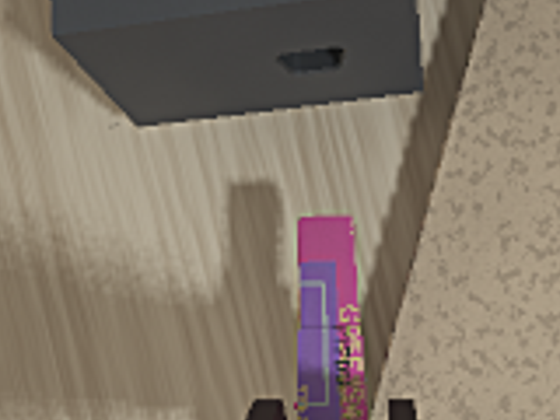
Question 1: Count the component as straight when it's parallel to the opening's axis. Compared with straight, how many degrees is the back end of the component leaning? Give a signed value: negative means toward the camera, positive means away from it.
-7°
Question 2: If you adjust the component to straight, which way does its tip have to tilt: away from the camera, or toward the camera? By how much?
Toward the camera, 7 degrees
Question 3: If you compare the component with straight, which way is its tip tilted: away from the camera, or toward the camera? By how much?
Away from the camera, 7 degrees
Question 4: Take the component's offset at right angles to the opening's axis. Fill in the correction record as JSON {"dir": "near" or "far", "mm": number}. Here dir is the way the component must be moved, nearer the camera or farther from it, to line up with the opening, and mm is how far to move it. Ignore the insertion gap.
{"dir": "near", "mm": 3.7}
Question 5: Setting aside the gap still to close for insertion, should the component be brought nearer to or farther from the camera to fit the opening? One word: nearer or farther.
nearer
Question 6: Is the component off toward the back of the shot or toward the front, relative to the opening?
Toward the back
